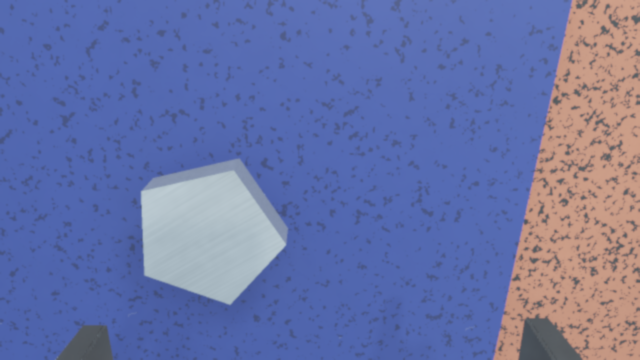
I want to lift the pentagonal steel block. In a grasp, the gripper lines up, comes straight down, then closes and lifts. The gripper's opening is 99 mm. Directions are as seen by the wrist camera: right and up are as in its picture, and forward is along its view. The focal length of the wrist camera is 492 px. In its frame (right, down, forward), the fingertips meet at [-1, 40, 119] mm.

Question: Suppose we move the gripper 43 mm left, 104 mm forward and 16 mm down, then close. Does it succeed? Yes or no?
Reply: No

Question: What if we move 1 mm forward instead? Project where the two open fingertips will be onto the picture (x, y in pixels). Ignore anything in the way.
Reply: [113, 346] and [519, 339]

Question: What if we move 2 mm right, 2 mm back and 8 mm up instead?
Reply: [115, 319] and [532, 312]

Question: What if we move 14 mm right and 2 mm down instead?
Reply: [171, 356] and [580, 349]

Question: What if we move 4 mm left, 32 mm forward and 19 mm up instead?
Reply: [144, 249] and [465, 244]

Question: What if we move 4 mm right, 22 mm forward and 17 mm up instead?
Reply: [156, 262] and [502, 256]

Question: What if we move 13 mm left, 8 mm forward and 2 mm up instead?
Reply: [75, 330] and [458, 324]
